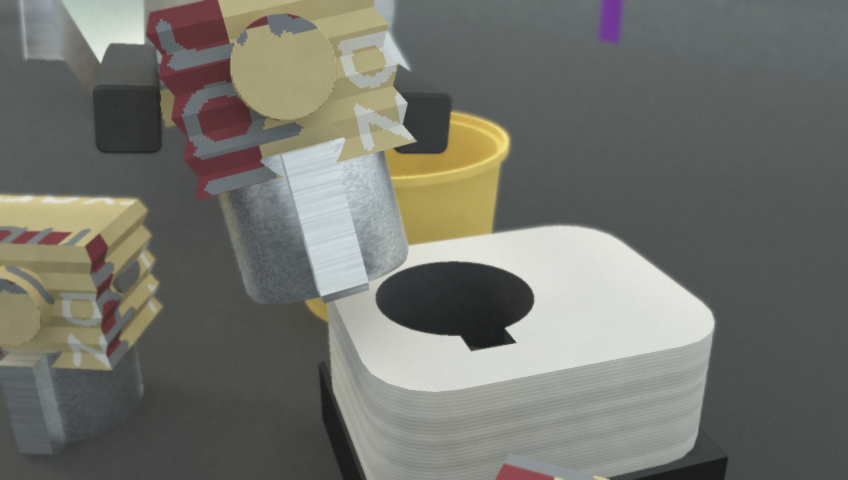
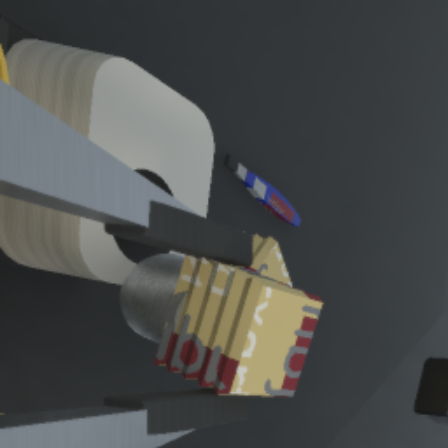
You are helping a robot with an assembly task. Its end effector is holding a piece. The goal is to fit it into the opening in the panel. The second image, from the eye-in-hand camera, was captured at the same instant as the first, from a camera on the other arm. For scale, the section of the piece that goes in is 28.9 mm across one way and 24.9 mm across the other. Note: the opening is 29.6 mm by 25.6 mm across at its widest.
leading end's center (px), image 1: (330, 276)
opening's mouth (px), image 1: (454, 295)
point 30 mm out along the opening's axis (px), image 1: (455, 113)
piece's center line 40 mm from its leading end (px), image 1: (257, 8)
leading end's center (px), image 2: (163, 296)
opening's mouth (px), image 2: (146, 218)
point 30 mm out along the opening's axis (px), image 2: (254, 240)
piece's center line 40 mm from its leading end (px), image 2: (276, 344)
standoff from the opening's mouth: 6.8 mm
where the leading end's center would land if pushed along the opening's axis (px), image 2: (139, 291)
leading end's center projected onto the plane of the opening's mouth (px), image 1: (333, 315)
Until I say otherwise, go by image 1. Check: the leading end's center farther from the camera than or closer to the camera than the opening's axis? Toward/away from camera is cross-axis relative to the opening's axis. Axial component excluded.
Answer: closer
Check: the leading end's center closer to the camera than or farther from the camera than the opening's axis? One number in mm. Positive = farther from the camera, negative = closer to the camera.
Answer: -5.6
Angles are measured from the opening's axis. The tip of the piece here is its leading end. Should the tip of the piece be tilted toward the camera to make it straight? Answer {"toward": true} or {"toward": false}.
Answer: {"toward": false}
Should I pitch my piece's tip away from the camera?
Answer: Yes.
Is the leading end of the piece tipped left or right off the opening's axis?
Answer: right
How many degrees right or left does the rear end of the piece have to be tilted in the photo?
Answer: 13° right.
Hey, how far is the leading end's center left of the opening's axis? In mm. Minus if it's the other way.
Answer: 19.2
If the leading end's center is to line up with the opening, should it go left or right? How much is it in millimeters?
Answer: right, 19.2 mm
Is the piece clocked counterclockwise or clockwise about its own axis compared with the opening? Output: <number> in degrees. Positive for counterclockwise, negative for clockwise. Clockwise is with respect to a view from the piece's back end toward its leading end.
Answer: -2
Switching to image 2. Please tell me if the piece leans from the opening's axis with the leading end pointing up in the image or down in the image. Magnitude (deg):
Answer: up, 8 deg
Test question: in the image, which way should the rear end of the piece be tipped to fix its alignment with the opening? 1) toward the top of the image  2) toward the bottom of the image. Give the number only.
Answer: 1
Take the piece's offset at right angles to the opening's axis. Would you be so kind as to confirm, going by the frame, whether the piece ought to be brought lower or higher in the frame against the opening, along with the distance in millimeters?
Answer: Higher, 20.0 mm
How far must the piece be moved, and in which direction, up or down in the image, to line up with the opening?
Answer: 20.0 mm up
